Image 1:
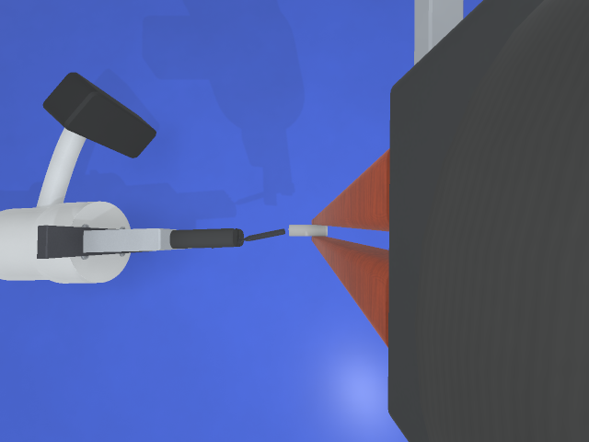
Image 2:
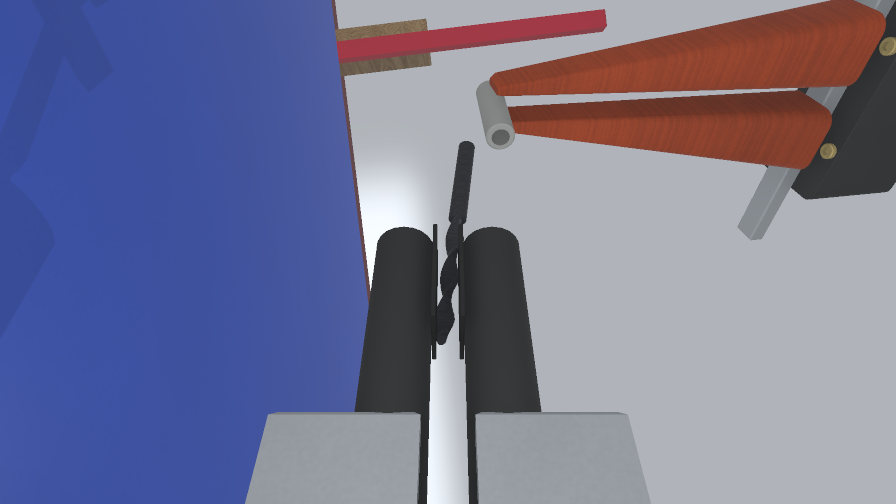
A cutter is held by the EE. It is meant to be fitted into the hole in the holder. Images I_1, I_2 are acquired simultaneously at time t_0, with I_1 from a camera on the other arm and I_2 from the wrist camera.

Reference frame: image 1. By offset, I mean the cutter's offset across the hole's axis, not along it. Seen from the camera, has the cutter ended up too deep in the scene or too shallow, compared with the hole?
Too deep

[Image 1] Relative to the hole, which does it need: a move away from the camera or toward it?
toward

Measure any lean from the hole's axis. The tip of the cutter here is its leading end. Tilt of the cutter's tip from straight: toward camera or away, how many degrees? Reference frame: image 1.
Toward, 10°

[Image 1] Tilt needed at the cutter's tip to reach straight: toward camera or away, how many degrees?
Away, 10°

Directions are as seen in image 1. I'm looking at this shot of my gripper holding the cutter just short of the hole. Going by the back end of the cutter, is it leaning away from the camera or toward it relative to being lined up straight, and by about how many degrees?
Away from the camera, 10°

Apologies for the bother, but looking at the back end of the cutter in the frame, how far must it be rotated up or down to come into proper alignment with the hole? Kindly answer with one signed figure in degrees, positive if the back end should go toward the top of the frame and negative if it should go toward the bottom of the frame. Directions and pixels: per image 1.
+10°

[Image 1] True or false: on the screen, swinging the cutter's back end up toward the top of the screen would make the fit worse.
False

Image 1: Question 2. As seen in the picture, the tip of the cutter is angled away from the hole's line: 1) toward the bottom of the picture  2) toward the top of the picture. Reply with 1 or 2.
2
